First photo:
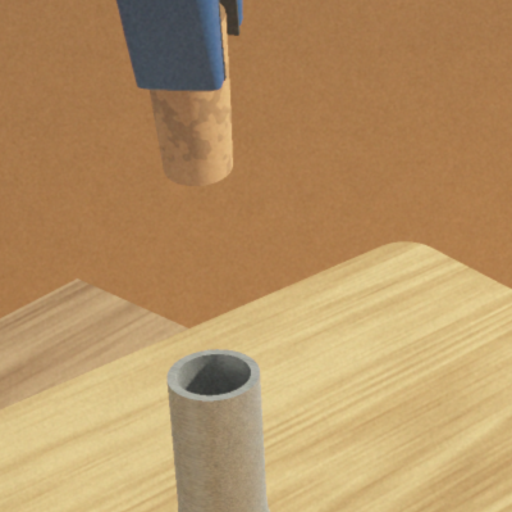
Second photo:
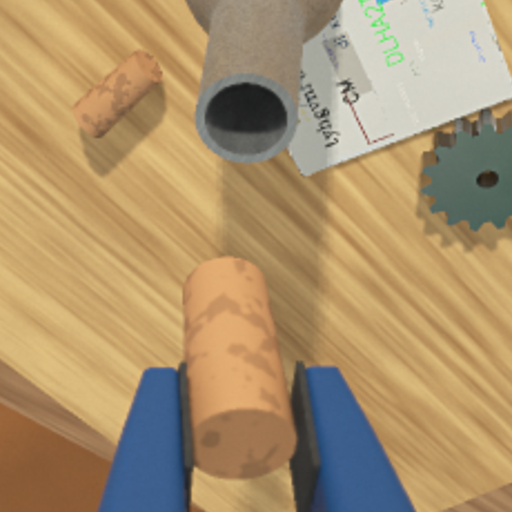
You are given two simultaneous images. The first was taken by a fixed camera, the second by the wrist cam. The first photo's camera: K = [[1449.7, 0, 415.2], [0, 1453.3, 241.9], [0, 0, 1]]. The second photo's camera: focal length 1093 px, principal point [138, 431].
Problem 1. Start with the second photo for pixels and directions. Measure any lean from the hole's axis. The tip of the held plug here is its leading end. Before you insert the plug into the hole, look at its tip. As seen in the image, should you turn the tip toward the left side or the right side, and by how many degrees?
The right side, 8.8 degrees
